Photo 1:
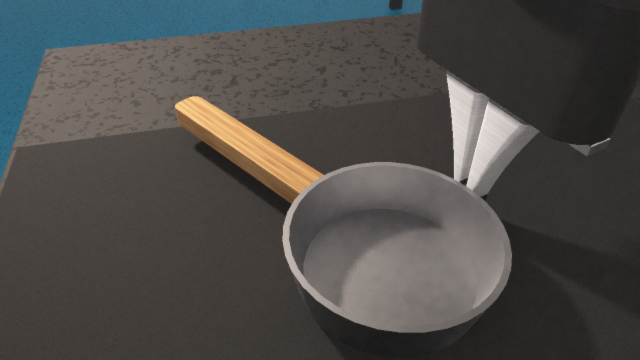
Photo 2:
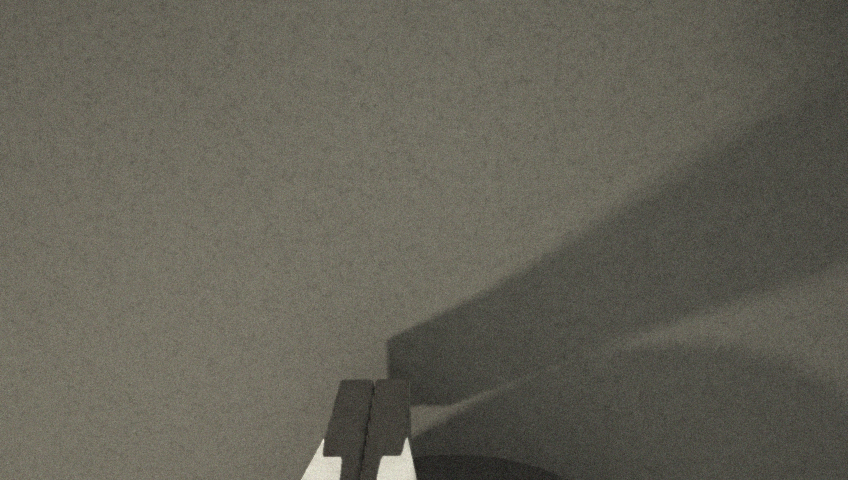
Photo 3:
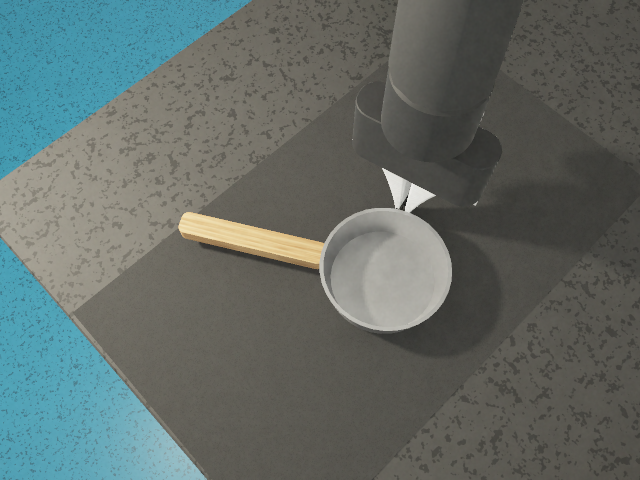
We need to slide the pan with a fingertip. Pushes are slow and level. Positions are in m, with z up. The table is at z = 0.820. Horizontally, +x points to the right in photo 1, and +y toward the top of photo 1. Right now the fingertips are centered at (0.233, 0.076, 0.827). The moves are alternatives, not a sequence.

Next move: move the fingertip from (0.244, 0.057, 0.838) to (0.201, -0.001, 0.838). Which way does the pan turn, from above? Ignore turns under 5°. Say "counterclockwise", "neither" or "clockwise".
clockwise

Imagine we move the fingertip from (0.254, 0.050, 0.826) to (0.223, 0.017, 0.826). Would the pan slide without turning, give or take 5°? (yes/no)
no

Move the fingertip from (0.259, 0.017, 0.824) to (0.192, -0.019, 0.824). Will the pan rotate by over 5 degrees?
Yes.

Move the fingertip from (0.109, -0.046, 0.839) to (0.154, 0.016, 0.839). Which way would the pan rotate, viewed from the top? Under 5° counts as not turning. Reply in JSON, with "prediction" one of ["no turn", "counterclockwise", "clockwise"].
{"prediction": "no turn"}
